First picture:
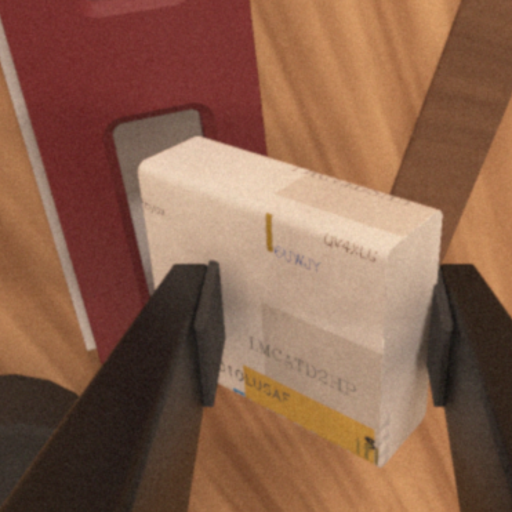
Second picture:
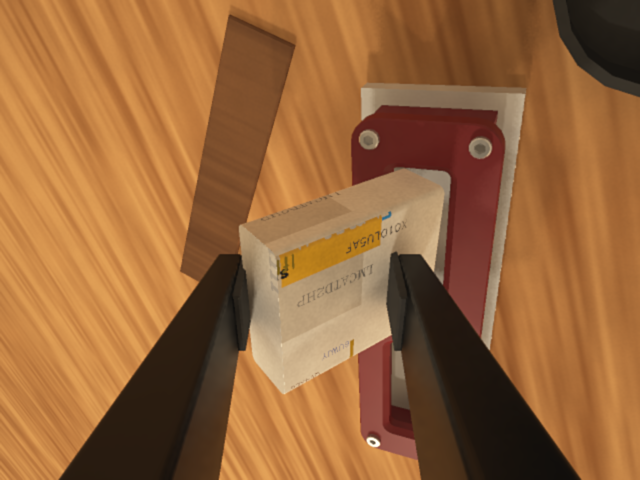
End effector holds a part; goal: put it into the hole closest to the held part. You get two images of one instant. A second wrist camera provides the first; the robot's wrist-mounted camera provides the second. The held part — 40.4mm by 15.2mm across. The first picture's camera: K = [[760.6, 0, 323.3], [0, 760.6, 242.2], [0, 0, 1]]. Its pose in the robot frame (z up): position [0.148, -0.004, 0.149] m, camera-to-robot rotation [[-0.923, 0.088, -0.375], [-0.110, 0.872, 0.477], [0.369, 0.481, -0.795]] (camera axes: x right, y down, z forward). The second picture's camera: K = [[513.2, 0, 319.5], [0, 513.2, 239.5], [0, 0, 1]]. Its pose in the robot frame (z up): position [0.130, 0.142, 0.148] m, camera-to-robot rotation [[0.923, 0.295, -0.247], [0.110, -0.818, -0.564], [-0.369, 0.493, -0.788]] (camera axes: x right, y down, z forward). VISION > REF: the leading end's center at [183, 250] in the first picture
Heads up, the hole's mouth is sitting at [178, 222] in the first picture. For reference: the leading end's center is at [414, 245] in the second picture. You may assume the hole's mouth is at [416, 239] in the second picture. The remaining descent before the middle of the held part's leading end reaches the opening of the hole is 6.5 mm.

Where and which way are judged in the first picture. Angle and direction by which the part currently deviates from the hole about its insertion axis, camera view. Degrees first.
4° clockwise
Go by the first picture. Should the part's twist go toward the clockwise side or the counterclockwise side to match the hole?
counterclockwise
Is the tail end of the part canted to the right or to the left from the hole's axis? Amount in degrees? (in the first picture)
31° right
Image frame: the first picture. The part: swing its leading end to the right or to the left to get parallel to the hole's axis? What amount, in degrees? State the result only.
31° right
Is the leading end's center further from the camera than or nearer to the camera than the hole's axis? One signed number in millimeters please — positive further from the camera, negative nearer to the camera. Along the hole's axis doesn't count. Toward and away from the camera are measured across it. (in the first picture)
2.0
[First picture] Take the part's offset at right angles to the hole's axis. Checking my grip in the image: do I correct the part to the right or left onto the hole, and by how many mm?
Right, 1.4 mm
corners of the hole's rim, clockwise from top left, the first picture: [112, 130], [203, 111], [233, 299], [156, 320]
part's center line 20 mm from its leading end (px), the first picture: [268, 286]
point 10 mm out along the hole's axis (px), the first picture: [190, 248]
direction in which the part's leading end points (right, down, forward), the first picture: [-0.81, -0.29, 0.51]
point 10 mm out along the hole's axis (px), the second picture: [408, 258]
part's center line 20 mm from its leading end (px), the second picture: [357, 271]
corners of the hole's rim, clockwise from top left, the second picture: [389, 169], [449, 175], [440, 303], [388, 293]
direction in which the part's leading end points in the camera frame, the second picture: [0.81, -0.32, 0.49]
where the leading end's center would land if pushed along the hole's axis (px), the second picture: [420, 233]
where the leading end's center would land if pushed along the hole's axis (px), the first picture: [175, 233]
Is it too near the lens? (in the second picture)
Yes
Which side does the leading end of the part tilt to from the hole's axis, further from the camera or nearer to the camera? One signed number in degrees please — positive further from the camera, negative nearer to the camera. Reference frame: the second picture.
-10
